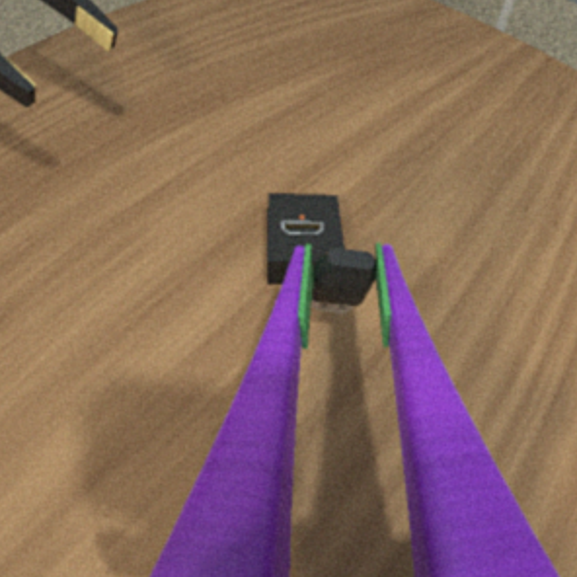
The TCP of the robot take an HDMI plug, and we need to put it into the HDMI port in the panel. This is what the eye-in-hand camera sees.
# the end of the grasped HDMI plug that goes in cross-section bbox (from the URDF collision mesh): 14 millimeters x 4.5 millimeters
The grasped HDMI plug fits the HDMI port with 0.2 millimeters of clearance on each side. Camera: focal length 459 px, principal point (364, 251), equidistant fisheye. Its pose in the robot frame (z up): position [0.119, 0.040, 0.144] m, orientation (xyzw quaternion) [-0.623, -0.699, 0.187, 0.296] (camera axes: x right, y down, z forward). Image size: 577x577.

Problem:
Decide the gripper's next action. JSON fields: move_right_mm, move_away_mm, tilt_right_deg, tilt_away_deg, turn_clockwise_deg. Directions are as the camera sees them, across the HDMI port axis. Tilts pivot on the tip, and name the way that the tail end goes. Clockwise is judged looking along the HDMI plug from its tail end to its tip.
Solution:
{"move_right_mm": -14.8, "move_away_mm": 35.2, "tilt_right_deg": -5, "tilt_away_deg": 5, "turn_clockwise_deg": -5}
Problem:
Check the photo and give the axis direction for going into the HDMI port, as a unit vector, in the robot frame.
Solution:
[0.00, 0.00, -1.00]
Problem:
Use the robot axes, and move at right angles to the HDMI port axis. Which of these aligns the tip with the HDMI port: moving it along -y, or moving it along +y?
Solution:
-y
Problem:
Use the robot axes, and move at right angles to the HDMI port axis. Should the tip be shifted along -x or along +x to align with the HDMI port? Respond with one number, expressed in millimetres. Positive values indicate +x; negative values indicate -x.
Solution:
-35.4
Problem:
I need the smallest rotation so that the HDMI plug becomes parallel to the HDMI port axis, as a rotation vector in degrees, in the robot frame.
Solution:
[5, -5, 0]
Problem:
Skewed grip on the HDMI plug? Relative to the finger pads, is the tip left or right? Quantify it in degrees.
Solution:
13.4 deg left
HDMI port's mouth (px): (302, 227)
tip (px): (330, 306)
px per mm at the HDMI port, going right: 2.5
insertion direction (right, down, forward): [-0.18, 0.63, 0.75]
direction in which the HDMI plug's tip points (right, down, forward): [-0.25, 0.54, 0.80]
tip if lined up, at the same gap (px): (303, 224)
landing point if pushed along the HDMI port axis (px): (330, 309)
